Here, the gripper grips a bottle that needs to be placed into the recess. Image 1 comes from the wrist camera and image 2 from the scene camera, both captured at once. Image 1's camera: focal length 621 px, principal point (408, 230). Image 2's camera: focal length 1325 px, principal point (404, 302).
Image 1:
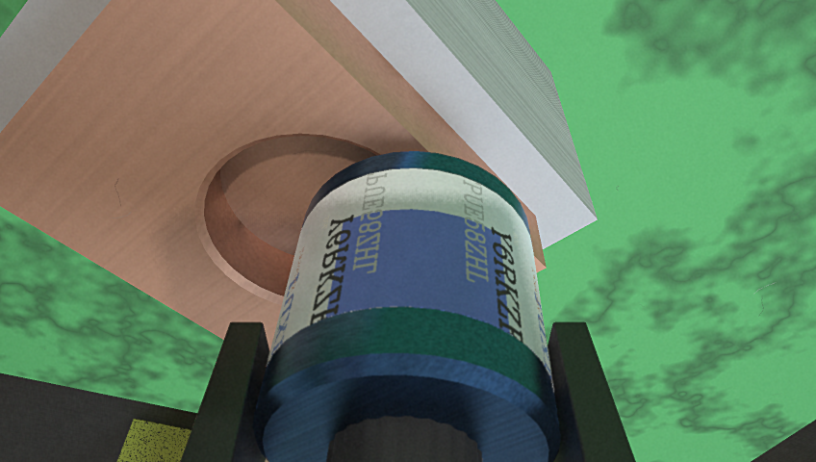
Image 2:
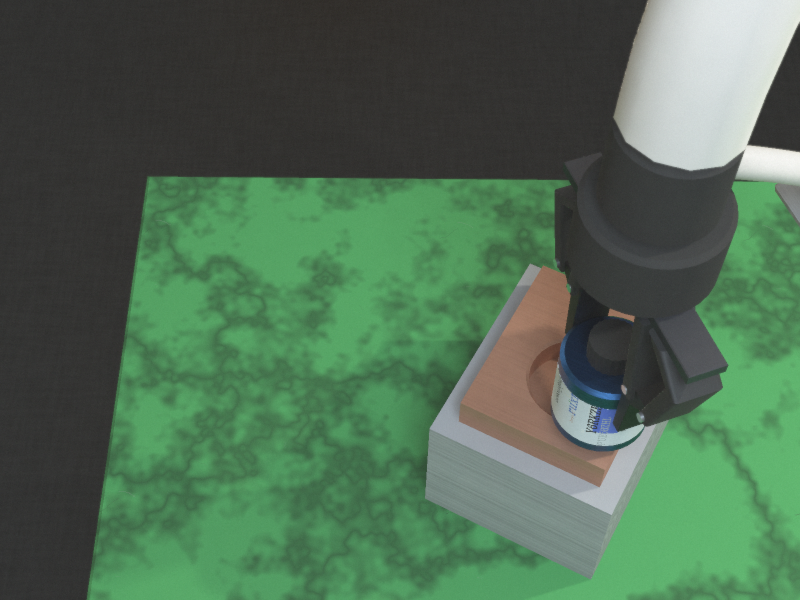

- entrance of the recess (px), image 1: (316, 234)
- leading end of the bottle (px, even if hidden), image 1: (416, 238)
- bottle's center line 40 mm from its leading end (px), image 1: (407, 400)
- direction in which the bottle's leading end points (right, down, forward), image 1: [0.04, -0.67, 0.74]
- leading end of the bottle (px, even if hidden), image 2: (598, 411)
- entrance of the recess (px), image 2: (577, 379)
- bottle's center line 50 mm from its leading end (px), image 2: (611, 354)
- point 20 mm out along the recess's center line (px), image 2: (582, 357)
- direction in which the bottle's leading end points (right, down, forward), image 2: [-0.01, 0.60, 0.80]
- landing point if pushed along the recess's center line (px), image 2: (597, 413)
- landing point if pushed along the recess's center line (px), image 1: (416, 232)

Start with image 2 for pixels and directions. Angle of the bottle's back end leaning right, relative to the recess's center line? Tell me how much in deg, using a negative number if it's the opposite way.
-1

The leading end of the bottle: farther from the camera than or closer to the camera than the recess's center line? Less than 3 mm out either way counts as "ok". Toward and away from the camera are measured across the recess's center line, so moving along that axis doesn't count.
closer

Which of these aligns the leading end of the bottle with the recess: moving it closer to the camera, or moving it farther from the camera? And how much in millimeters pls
farther, 16.8 mm

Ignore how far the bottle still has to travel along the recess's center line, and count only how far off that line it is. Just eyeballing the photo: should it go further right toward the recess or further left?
It should go further left.

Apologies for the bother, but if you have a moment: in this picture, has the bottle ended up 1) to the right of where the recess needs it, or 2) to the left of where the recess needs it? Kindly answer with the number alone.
1

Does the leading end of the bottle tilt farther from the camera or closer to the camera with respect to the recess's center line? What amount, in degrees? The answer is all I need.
closer, 1°

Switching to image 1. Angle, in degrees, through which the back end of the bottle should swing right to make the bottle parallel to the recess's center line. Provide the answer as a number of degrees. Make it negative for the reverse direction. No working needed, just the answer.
+1
